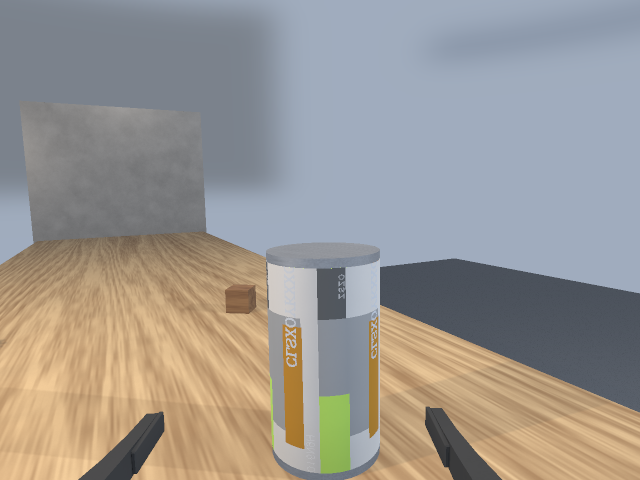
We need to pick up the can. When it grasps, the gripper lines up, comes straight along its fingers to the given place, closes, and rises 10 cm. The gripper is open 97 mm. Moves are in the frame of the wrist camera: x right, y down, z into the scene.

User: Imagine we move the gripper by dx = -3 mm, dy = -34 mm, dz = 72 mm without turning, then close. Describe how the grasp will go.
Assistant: It slips out as the fingers close.
